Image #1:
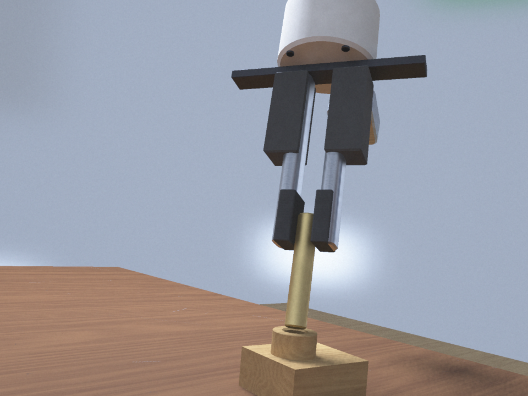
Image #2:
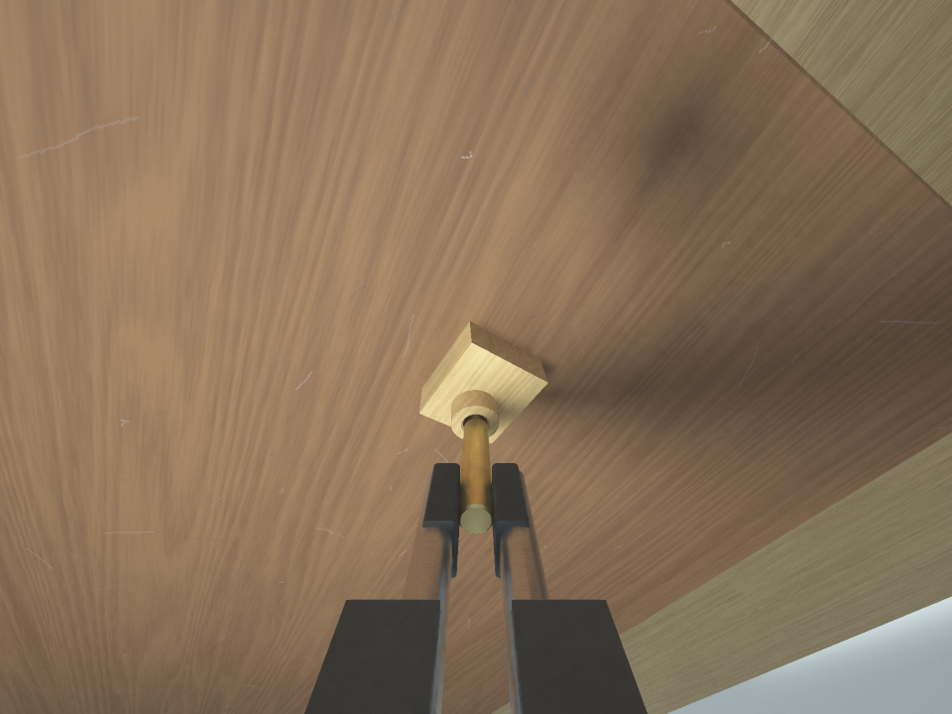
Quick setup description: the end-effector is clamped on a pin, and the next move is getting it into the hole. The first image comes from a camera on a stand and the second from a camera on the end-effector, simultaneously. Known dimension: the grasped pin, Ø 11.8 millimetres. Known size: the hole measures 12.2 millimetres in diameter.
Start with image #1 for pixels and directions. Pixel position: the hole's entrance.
(295, 330)
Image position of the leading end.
(295, 327)
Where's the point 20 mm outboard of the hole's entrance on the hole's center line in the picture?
(298, 293)
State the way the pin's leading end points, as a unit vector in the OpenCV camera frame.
[-0.14, 0.93, -0.33]
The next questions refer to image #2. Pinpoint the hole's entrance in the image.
(475, 424)
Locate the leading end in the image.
(476, 428)
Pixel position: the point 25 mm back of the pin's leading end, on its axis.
(476, 456)
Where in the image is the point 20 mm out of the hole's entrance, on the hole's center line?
(477, 456)
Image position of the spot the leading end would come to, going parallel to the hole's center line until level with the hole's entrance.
(475, 425)
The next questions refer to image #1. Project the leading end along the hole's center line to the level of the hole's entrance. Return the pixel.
(295, 331)
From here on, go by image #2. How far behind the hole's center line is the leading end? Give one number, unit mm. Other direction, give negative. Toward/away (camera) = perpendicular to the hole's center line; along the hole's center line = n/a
0.8
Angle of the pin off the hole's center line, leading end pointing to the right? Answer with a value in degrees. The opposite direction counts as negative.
2.1
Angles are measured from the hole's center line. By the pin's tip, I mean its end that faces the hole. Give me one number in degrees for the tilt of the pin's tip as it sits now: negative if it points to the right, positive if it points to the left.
-2.1°
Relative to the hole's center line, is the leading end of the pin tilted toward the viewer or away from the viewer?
Away
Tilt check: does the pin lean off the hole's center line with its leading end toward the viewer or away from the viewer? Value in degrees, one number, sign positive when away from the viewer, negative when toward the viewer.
17.4
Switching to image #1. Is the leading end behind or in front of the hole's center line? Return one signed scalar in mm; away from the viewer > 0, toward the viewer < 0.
-0.9
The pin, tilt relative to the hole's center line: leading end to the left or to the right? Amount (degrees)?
2.0 degrees left
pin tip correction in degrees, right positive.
2.0
